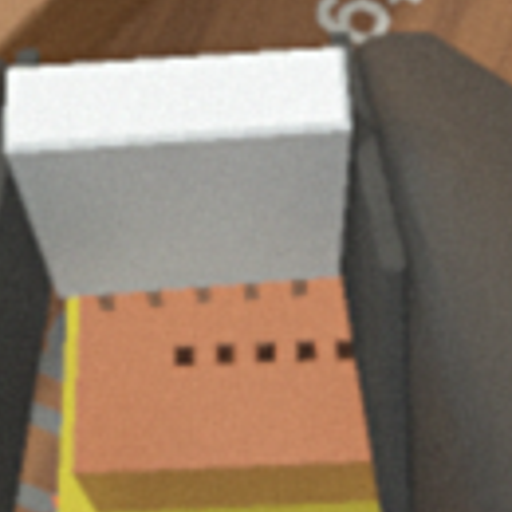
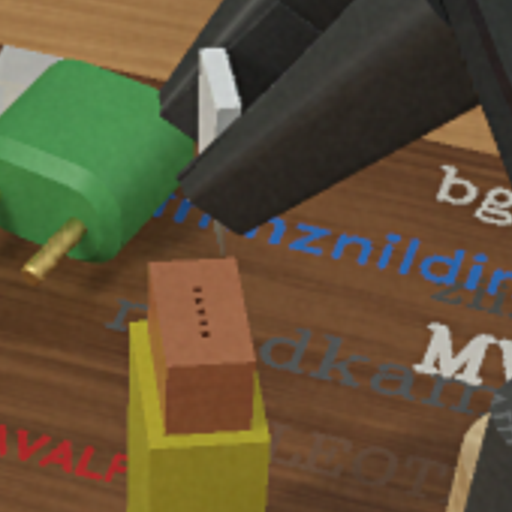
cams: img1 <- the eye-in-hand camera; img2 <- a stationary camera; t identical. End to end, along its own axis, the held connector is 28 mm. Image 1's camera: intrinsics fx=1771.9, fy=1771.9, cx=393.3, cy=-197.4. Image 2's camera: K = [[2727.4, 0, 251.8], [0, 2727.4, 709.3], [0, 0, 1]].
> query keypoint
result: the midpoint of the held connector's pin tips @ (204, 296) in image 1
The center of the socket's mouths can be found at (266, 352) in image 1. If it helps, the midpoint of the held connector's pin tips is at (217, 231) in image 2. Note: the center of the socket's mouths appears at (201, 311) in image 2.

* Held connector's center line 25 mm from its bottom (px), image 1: (181, 122)
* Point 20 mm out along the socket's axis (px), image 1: (258, 259)
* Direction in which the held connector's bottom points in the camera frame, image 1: [-0.05, 0.53, 0.85]
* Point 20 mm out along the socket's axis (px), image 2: (205, 209)
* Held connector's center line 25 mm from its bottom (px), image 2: (220, 92)
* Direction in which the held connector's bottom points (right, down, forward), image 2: [-0.03, 0.65, 0.76]
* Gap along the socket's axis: 18 mm
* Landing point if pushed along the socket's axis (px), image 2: (212, 323)
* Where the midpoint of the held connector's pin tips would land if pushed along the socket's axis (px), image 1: (219, 376)
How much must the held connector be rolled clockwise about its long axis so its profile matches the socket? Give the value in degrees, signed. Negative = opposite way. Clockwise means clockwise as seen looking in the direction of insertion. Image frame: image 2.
3
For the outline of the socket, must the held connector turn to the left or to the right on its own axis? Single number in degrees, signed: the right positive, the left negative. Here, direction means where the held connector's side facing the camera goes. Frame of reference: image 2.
-3
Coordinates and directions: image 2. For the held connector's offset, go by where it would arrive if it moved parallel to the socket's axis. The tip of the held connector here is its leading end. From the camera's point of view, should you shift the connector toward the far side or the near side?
The far side
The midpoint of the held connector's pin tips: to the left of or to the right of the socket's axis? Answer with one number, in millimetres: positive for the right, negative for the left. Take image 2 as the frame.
2
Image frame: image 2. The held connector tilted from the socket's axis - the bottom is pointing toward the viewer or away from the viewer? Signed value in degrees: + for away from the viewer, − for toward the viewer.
-1
